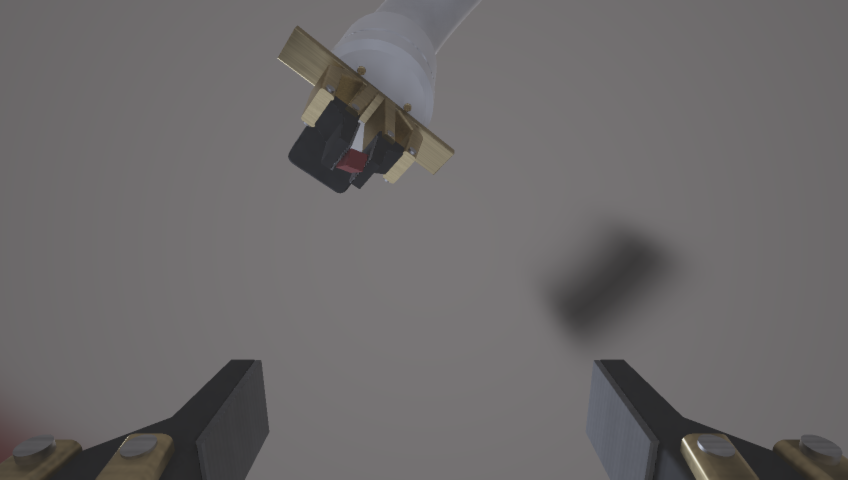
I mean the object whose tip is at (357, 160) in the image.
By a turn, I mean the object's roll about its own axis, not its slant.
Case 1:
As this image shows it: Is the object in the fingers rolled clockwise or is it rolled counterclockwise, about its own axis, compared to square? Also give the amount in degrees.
counterclockwise, 13.6°

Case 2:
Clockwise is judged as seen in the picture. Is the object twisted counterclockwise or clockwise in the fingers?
counterclockwise

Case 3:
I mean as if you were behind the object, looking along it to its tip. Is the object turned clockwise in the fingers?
yes
